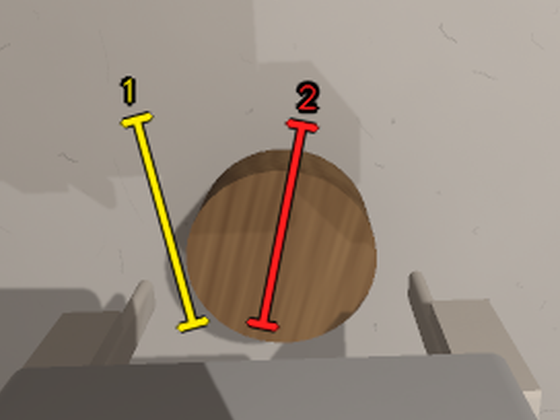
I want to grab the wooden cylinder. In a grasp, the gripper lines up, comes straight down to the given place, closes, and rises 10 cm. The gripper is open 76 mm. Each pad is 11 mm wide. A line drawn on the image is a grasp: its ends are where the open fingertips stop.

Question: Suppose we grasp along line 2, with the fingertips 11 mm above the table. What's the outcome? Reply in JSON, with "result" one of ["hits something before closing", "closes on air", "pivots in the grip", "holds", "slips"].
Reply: {"result": "holds"}
